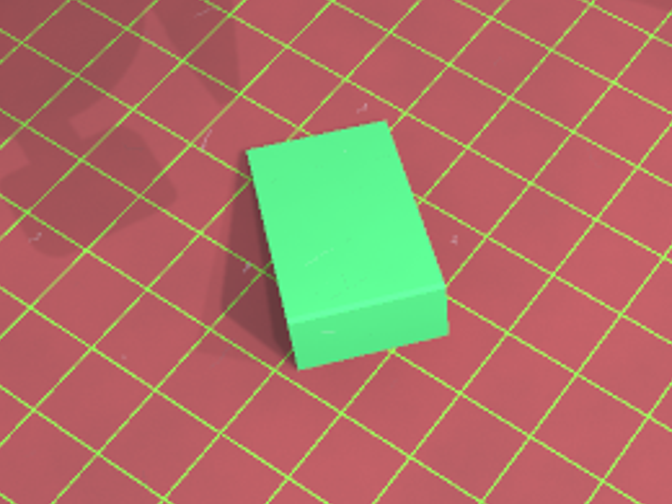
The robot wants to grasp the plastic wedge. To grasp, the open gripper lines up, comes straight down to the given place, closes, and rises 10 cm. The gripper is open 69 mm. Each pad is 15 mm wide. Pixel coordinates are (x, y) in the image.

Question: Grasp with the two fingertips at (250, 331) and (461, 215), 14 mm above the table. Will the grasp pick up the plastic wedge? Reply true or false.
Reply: true
